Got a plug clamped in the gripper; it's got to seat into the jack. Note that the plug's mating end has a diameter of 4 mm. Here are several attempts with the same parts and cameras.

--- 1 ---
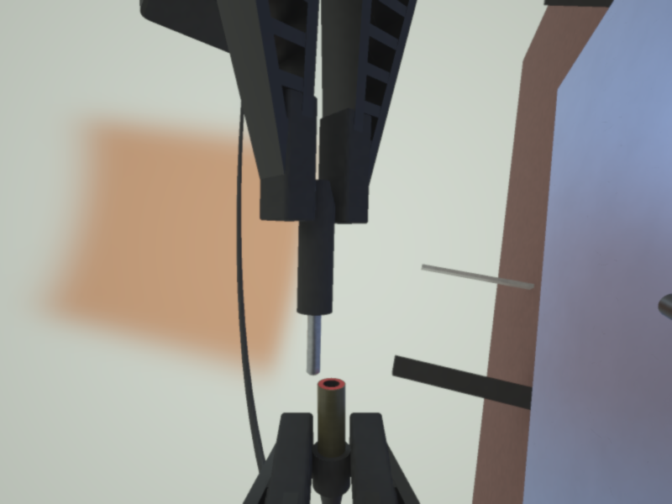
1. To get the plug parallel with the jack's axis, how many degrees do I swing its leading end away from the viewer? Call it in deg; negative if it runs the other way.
1.0
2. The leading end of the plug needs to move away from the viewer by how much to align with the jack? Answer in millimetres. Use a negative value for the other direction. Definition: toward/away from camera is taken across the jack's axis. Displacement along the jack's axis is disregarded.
-2
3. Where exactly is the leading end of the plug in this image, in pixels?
(313, 373)
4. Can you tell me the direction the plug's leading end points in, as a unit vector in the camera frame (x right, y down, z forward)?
[-0.02, 1.00, 0.04]
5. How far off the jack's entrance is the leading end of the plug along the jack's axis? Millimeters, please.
2 mm

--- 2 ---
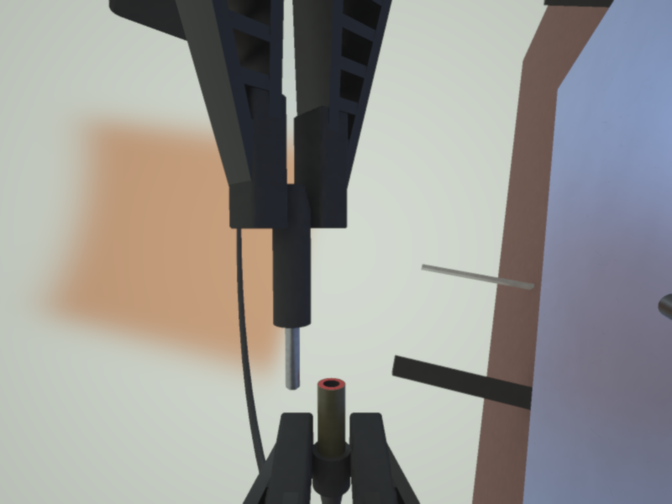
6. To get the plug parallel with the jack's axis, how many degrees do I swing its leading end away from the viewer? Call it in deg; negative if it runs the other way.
0.0
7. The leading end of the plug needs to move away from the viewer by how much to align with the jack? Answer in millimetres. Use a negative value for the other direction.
2
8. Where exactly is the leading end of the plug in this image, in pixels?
(292, 388)
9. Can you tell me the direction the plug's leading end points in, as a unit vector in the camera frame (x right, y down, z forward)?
[0.00, 1.00, 0.06]
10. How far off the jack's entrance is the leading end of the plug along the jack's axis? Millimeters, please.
0 mm

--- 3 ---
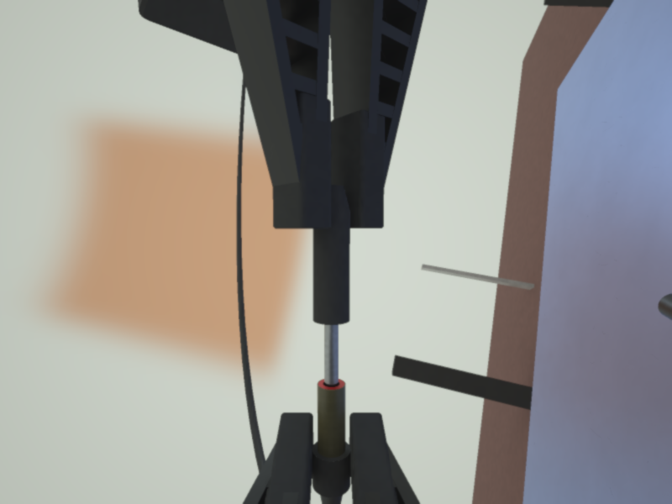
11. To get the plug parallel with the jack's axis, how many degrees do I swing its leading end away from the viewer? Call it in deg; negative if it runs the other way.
0.0
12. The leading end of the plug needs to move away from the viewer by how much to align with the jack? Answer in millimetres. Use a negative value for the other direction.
0
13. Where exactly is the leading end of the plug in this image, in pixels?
(331, 383)
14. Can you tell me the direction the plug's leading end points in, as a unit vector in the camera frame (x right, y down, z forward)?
[0.00, 1.00, 0.06]
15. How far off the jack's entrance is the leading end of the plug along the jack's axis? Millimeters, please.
0 mm

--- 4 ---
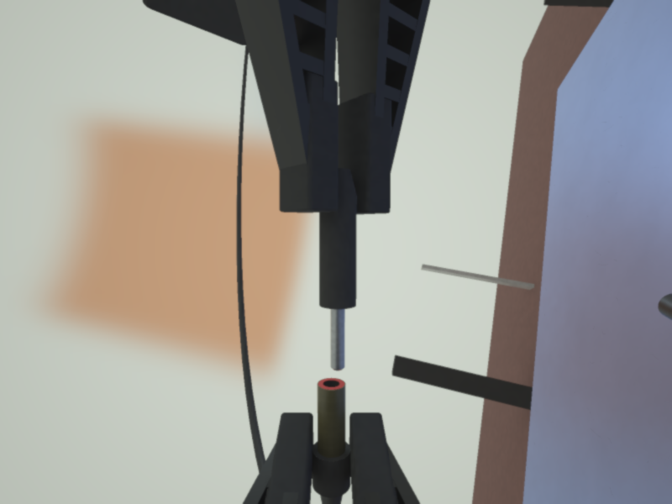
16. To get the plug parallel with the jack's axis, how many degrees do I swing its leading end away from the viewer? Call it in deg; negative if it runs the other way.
0.0
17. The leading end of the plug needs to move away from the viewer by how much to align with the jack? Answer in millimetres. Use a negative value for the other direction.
0
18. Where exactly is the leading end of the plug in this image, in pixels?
(337, 368)
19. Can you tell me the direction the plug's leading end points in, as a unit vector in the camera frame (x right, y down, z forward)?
[0.00, 1.00, 0.06]
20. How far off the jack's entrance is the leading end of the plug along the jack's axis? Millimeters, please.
4 mm

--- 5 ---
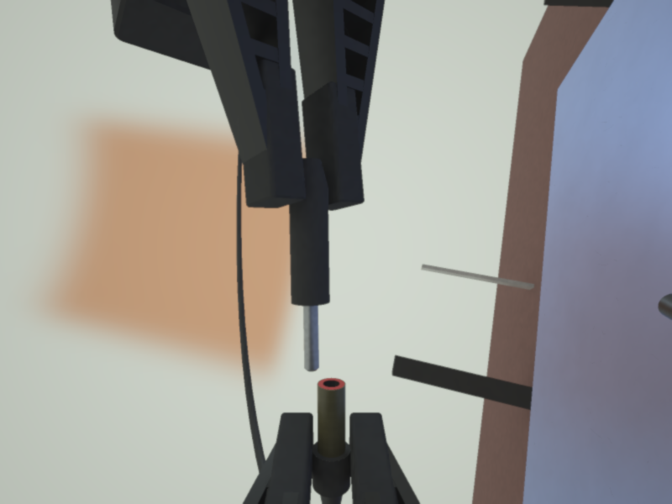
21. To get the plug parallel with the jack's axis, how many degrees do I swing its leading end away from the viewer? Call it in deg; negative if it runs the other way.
1.2
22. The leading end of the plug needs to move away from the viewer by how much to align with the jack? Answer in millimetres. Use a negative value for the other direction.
5
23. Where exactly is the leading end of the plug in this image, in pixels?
(311, 369)
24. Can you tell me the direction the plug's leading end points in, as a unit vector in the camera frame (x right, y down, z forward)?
[0.02, 1.00, 0.04]
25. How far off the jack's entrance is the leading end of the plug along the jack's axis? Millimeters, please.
6 mm

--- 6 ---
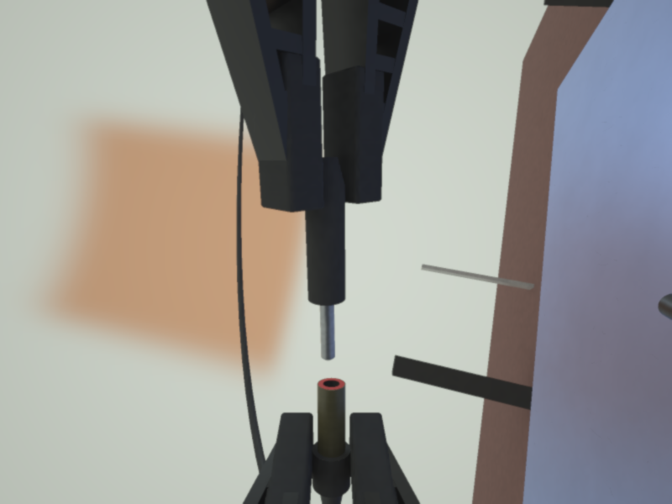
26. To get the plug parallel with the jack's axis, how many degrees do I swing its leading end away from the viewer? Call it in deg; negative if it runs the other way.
-10.6
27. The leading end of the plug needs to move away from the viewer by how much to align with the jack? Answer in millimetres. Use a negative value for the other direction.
-1
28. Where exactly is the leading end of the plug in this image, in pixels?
(328, 358)
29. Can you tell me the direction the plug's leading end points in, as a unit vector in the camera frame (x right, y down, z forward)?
[0.02, 0.97, 0.25]
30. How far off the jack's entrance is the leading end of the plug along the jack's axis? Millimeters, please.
7 mm

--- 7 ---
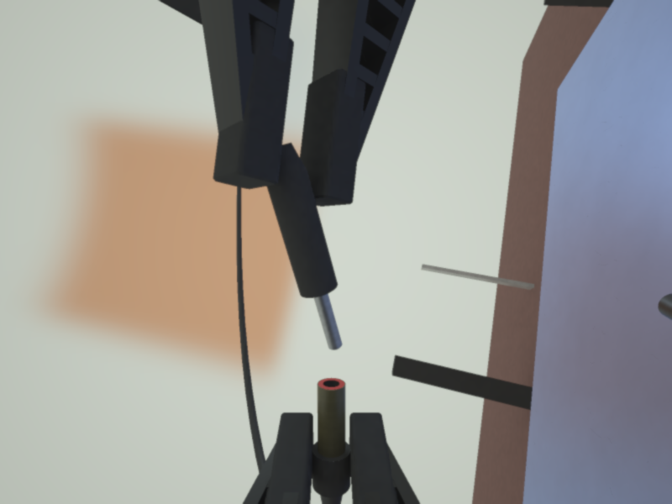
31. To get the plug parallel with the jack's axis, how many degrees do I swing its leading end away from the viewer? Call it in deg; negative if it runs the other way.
-13.6
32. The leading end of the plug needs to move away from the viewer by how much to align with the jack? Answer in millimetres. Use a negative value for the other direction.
2
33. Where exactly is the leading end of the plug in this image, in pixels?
(335, 347)
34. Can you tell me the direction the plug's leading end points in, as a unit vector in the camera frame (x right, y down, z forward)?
[0.25, 0.93, 0.29]
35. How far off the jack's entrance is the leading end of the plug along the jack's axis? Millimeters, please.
11 mm

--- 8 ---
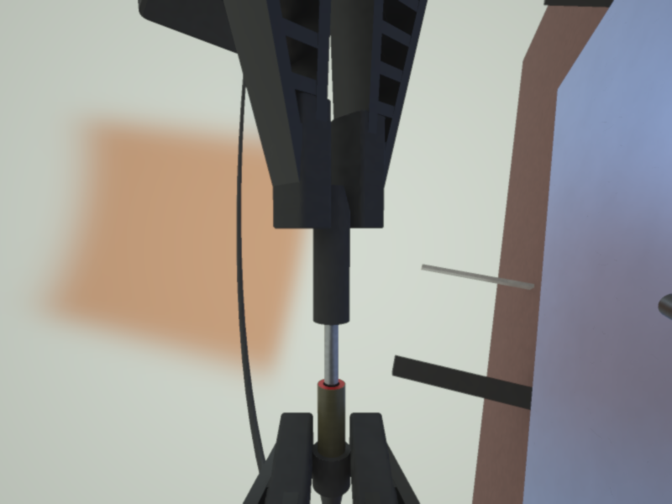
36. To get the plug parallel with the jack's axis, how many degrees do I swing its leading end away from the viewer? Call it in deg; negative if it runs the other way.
0.0
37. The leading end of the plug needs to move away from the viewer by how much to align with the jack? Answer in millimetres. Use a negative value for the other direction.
0
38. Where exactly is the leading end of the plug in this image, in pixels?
(331, 383)
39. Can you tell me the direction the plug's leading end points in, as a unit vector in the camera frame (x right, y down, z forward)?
[0.00, 1.00, 0.06]
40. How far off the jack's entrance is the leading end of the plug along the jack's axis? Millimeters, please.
0 mm
